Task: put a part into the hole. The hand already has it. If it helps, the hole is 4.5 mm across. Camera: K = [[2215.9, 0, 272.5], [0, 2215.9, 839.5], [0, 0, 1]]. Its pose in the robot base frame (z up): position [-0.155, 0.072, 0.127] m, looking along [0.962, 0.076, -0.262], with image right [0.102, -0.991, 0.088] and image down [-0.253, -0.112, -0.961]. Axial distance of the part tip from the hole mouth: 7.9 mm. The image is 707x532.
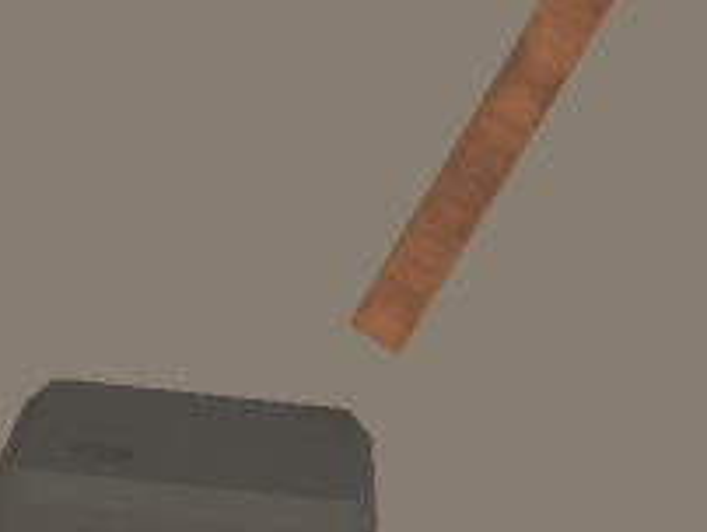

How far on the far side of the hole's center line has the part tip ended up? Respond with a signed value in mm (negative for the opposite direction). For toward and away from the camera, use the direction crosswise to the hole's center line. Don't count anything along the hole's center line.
7
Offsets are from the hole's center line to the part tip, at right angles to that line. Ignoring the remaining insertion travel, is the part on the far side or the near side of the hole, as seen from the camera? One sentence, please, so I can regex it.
It is on the far side.
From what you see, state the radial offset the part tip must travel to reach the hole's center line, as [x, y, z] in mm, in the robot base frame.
[-8.3, 16.7, -1.0]
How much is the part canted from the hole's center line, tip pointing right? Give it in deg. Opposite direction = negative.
-25.2
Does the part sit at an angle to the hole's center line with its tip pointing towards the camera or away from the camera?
Towards
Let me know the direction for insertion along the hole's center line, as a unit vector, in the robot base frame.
[0.18, 0.03, -0.98]
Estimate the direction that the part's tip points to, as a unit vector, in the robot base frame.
[-0.01, 0.44, -0.90]
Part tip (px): (373, 338)
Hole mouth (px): (101, 452)
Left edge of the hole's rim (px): (67, 448)
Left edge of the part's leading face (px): (348, 322)
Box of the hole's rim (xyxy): [67, 442, 134, 462]
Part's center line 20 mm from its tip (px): (534, 72)
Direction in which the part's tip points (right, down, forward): [-0.52, 0.82, 0.26]
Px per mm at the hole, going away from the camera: 4.3
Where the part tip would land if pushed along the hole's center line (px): (360, 451)
